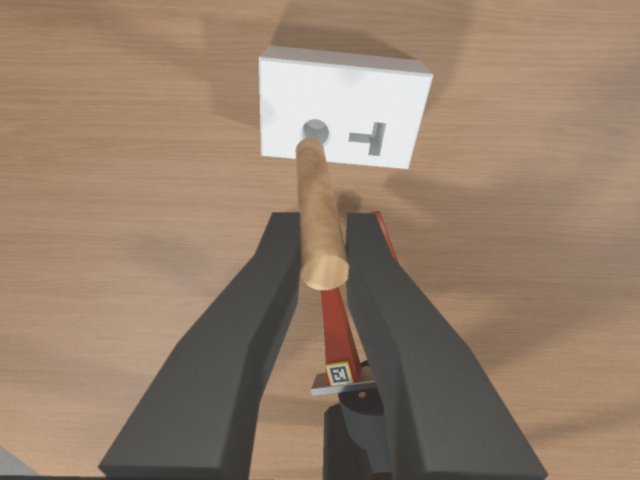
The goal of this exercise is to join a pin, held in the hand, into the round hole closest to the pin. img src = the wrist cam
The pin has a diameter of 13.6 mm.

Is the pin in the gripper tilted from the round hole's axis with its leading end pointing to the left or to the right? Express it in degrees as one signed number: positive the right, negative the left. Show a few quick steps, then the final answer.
Leading end at (309, 151)
50 mm back along its center line: (317, 212)
If it were straight, that would be at (301, 210)
The difference has a component of 16.1 px to the right
At about 2.86 px/mm, that's 16.1 / 2.86 = 5.6 mm
Its rear end leans asin(5.6 / 50) = 6° that way, so its leading end points to the left
=> -6
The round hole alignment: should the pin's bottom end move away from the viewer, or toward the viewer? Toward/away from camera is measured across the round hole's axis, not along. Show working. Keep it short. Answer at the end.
Leading end at (309, 151), round hole at (315, 133)
Gap along the axis ≈ 25.5 mm
Pushed straight in, it lands at (312, 131)
Its miss has a component of 1.6 px toward the viewer
Scale that way ≈ 1.86 px/mm
Offset = 1.6 / 1.86 = 0.9 mm
=> Away
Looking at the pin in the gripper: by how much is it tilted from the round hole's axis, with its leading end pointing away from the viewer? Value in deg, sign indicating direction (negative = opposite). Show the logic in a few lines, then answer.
If it were straight, the pin would be seen about 24° from end-on
It's seen about 24° from end-on
Its rear end leans 24 - 24 = 0°
=> 0
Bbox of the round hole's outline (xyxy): [301, 119, 328, 147]
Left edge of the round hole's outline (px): (301, 131)
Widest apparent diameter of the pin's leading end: 29 px
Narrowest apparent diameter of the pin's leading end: 27 px
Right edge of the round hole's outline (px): (328, 135)
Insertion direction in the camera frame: [0.03, -0.62, 0.79]
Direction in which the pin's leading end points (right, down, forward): [-0.08, -0.63, 0.77]
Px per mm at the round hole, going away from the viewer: 1.9
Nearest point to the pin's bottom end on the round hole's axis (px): (312, 153)
